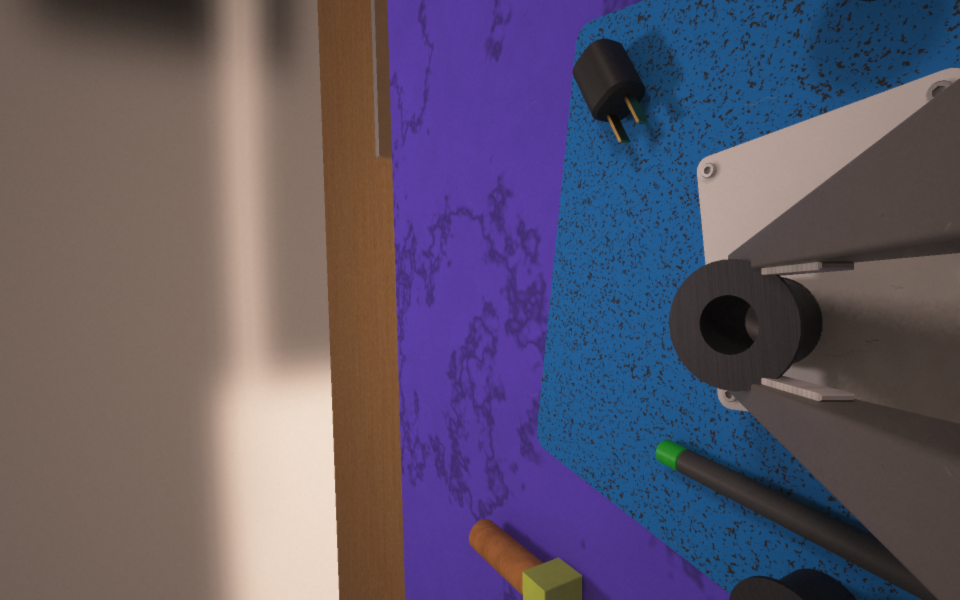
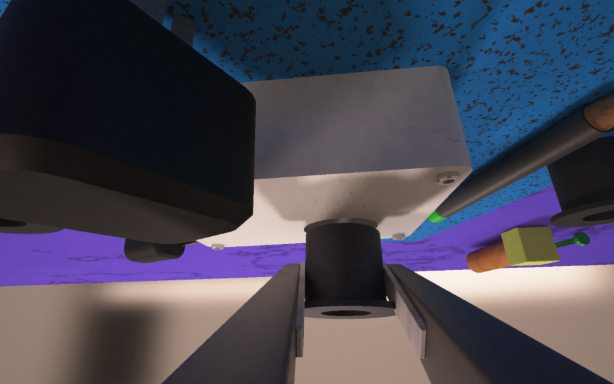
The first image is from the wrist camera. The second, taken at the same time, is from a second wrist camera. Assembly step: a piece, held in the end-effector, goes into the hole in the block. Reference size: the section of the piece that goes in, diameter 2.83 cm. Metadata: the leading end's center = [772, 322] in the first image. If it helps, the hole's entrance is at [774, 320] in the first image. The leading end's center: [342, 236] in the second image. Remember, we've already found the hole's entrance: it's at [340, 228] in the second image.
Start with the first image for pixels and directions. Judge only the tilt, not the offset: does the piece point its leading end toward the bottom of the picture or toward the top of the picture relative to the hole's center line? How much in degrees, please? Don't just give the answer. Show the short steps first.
Leading end at [772, 322]
20 mm back along its center line: [741, 324]
If it were straight, that would be at [734, 326]
The difference has a component of 1.7 px toward the top of the picture
At about 3.35 px/mm, that's 1.7 / 3.35 = 0.5 mm
Its tail end leans asin(0.5 / 20) = 1° that way, so its leading end points toward the bottom of the picture
So: 1 degree down

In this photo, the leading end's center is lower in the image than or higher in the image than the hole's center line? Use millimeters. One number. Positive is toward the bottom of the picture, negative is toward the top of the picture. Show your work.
Leading end at [772, 322], hole at [774, 320]
Gap along the axis ≈ 3.5 mm
Pushed straight in, it lands at [778, 321]
Its miss has a component of 1.6 px toward the bottom of the picture
Scale that way ≈ 3.08 px/mm
Offset = 1.6 / 3.08 = 0.5 mm
So: +0.5

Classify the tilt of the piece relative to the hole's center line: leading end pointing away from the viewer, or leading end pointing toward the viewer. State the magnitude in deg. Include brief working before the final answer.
If it were straight, the piece would be seen about 30° from end-on
It's seen about 24° from end-on
Its tail end leans 30 - 24 = 6° toward the viewer, so its leading end points away from the viewer
So: 6 degrees away

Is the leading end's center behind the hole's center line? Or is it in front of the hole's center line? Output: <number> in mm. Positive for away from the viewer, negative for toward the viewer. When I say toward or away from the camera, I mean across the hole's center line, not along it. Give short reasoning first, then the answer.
The first image: leading end at [772, 322], hole at [774, 320]
The second image: leading end at [342, 236], hole at [340, 228]
Let g be the gap along the axis, d the offset away from the first image's camera, and s the offset downward in the first image
s ≈ 0.5 mm
In the first image it looks 0.8 mm out along the axis: 0.5 g + 0.87 d = 0.8
In the second image it looks 3.1 mm out along the axis: 0.97 g + 0.24 d - 0.01 s = 3.1
Solving: g = 3.5 mm, d = -1.1 mm
So: -1.1

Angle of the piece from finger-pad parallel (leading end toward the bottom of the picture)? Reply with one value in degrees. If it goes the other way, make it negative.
0
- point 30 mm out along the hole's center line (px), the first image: [717, 326]
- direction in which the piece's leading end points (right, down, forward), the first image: [0.81, 0.00, 0.58]
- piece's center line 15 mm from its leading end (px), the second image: [344, 275]
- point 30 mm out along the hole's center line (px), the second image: [346, 310]
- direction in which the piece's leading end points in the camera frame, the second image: [0.01, -0.89, 0.46]
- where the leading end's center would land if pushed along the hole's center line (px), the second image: [341, 227]
